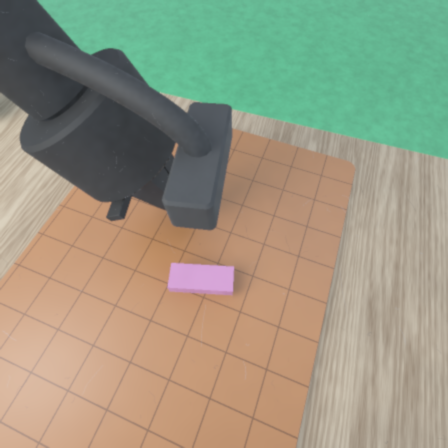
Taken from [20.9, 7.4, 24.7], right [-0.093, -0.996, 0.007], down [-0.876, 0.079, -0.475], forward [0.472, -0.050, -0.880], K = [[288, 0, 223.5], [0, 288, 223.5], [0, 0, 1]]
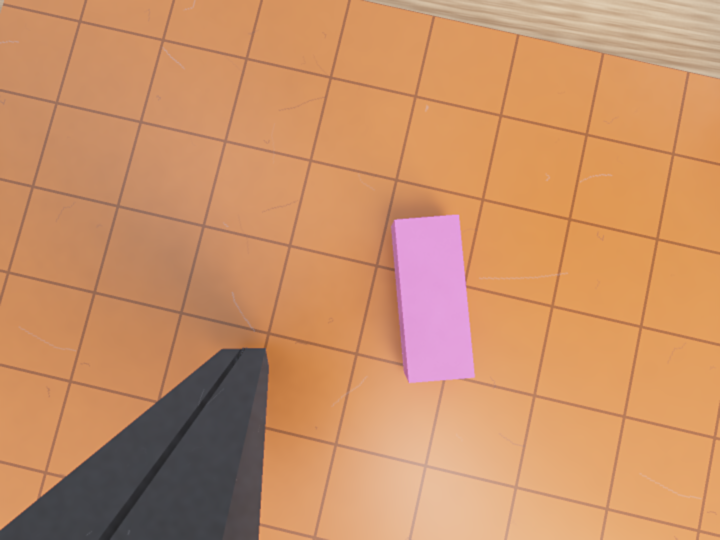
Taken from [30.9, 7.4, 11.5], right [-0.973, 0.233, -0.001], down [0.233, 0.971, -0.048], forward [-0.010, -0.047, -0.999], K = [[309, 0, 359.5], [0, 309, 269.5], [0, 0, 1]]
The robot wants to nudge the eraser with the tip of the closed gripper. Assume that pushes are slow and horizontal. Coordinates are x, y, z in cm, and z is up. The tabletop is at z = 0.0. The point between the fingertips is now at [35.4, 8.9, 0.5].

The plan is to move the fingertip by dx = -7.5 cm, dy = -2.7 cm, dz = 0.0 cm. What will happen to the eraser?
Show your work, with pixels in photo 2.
The push goes from [246, 355] to [434, 230].
In photo 2, it goes mostly right.
The center of mass is at [430, 296].
The push's line passes above the center of mass.
Pushing right, above the center of mass, turns it clockwise.
Answer: It slides, and turns clockwise by about 40° (seen from above).

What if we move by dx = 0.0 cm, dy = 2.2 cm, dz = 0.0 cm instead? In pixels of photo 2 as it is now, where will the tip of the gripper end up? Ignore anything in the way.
[260, 419]

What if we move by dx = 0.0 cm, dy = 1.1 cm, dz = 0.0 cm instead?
[253, 386]

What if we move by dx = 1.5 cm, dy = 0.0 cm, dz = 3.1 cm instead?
[142, 398]

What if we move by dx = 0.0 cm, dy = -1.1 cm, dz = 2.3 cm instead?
[208, 335]
